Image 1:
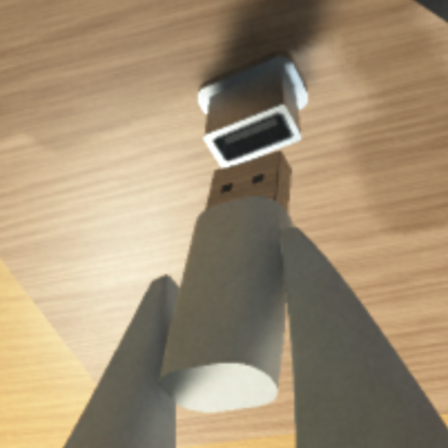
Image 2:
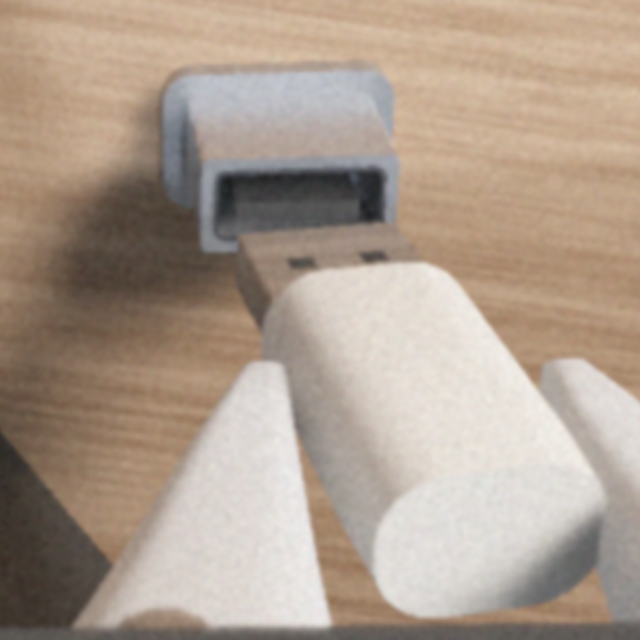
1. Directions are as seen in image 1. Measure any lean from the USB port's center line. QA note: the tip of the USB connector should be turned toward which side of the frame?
Left
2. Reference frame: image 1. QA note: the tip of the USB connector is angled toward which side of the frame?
Right
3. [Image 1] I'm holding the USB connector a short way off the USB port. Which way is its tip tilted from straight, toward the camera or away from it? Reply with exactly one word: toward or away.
toward
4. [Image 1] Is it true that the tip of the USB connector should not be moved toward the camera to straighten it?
Yes
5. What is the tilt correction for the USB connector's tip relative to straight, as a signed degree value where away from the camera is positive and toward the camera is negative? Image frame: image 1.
+3°
